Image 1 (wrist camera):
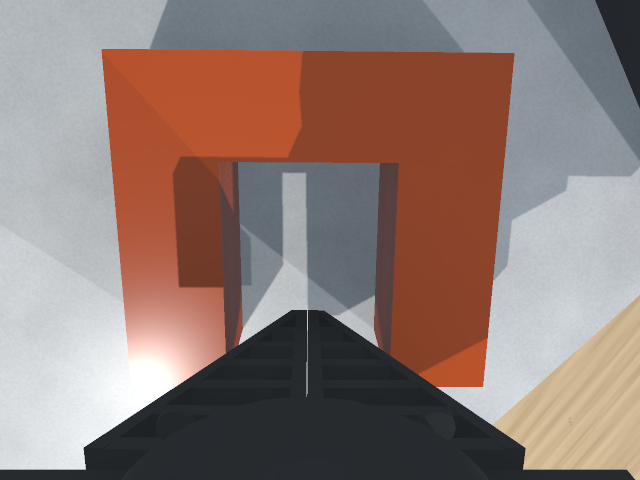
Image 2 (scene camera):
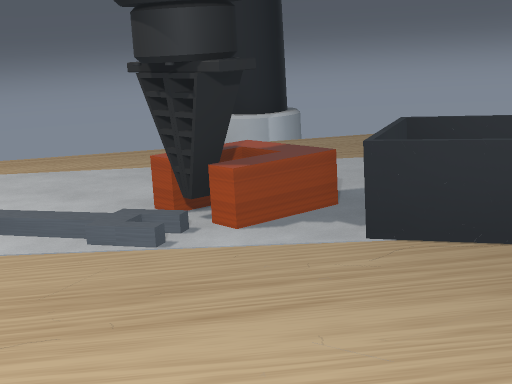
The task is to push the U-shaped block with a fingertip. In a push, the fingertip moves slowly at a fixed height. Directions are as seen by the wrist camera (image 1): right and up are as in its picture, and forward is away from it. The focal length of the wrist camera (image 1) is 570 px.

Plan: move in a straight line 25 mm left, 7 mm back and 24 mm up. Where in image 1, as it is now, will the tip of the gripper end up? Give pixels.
[209, 245]

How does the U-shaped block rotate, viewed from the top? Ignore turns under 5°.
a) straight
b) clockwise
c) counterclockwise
b

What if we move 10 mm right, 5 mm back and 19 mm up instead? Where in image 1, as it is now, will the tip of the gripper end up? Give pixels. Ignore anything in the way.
[343, 264]

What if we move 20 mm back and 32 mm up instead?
[306, 210]

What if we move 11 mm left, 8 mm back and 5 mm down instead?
[263, 358]

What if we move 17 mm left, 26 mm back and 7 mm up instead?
[231, 320]
